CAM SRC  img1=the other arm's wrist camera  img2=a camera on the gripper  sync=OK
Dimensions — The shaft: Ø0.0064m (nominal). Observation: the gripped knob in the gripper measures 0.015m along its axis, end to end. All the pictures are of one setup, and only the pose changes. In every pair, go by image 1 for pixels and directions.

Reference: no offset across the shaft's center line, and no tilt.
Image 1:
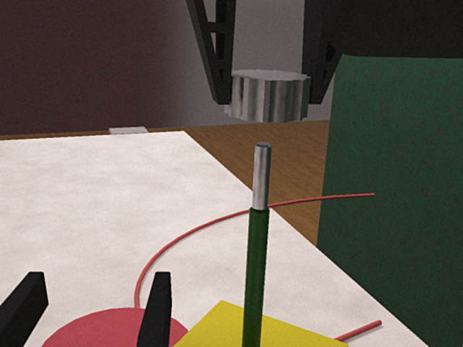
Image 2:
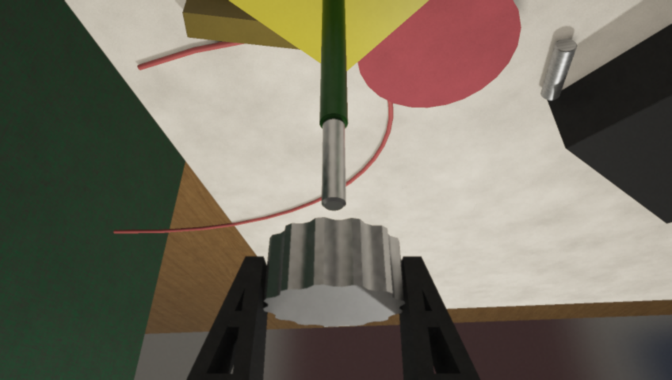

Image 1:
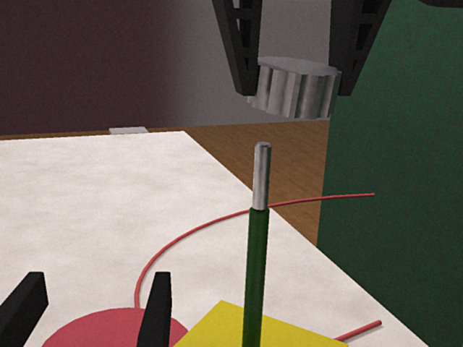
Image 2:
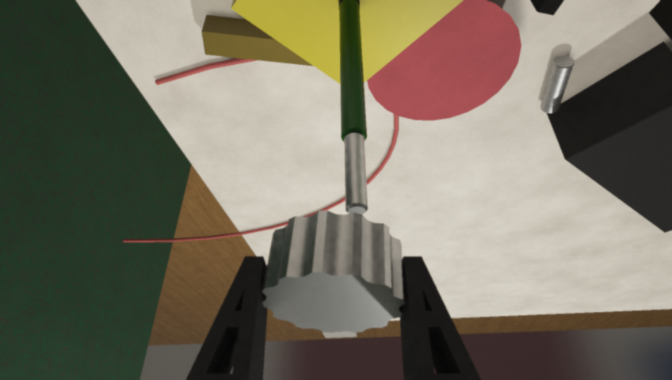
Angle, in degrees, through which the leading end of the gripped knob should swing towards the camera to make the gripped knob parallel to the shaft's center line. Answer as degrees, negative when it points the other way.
4
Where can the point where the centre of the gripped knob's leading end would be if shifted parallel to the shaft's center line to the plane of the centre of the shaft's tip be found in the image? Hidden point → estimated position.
x=286, y=149
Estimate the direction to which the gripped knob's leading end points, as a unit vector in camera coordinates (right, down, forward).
[-0.12, 0.91, 0.39]

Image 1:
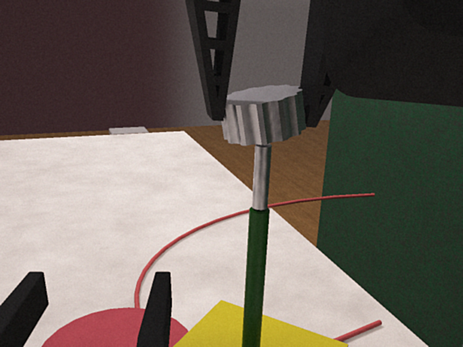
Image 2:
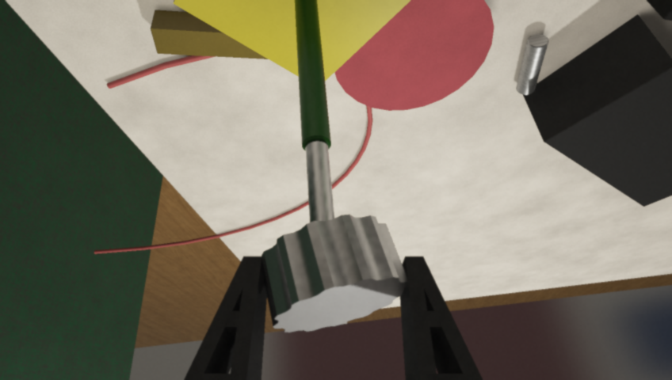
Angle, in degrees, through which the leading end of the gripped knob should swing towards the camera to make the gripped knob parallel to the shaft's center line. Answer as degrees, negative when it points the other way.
3
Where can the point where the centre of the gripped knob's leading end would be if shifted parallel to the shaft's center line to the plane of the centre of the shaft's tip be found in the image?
x=264, y=144
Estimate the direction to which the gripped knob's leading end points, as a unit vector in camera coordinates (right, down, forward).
[0.15, 0.93, 0.35]
